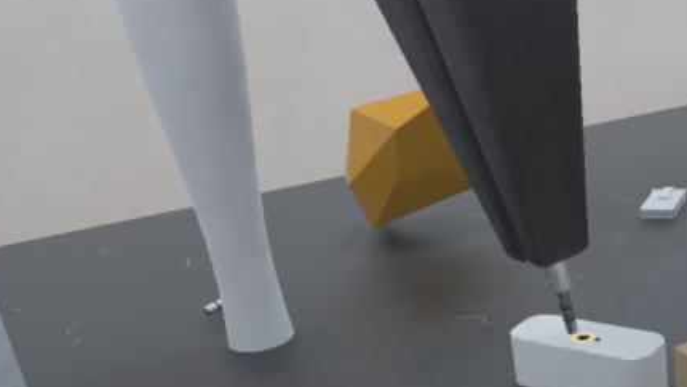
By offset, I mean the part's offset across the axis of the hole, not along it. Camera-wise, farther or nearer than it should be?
Nearer
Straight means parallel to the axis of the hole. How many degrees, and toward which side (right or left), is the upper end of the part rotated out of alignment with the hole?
9.2° to the left
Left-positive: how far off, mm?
2.9 mm
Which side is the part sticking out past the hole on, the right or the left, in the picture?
left
